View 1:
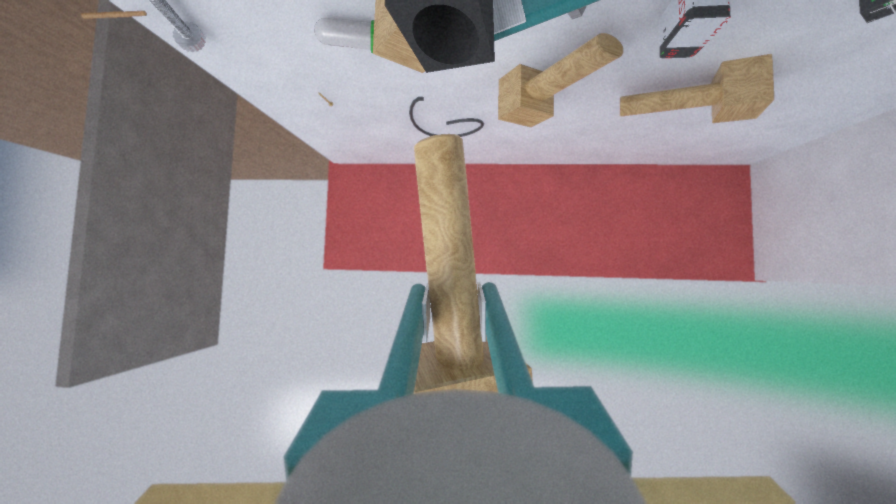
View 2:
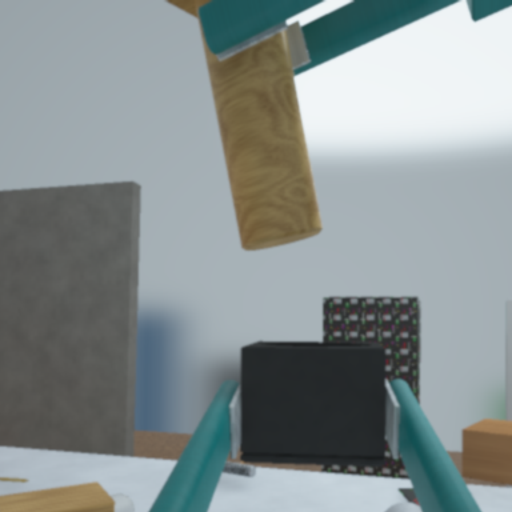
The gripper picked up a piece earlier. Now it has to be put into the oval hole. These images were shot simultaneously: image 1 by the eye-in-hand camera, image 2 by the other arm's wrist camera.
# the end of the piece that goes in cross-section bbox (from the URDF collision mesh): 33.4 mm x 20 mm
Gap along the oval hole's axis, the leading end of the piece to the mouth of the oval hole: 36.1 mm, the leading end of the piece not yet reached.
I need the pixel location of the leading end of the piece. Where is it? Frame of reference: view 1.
(437, 141)

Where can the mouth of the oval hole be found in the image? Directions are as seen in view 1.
(446, 38)

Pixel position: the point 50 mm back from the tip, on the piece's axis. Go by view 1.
(449, 259)

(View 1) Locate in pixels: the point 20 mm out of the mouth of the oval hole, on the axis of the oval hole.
(447, 87)

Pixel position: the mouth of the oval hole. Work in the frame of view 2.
(315, 344)

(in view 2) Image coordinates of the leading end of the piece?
(281, 241)

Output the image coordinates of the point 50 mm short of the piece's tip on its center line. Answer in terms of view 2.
(255, 103)

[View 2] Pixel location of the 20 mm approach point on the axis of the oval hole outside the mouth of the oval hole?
(316, 285)

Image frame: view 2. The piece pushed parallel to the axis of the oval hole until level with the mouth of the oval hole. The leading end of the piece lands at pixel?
(280, 342)

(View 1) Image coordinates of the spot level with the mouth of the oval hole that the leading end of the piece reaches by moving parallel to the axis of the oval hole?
(436, 59)

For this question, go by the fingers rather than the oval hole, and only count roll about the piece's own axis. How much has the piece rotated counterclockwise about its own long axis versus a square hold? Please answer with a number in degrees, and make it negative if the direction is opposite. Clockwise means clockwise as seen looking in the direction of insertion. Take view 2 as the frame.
-14

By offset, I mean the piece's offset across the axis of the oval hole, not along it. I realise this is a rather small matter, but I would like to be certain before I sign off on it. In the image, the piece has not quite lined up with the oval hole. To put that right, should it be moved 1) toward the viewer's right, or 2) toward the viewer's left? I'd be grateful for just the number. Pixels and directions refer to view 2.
1

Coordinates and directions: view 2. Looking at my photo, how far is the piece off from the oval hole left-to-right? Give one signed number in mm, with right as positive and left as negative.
-12.3 mm

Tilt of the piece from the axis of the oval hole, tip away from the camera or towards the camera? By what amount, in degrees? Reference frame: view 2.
away, 1 degree

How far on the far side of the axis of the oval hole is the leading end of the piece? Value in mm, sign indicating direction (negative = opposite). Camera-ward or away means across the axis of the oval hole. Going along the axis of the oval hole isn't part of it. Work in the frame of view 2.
9.4

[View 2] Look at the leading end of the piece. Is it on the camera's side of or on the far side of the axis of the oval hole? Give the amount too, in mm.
far side, 9.4 mm

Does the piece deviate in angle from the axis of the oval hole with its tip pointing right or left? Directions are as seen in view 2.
right

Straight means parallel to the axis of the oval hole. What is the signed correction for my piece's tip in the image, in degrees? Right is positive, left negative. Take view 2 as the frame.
-11°

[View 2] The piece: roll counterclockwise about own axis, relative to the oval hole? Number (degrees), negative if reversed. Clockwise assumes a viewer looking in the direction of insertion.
-28

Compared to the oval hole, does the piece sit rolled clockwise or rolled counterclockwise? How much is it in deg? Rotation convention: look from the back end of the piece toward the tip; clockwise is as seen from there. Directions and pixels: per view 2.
clockwise, 28 degrees

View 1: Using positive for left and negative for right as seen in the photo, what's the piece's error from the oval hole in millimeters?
+4.4 mm

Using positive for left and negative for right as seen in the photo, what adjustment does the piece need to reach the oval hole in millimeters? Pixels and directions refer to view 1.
-4.4 mm
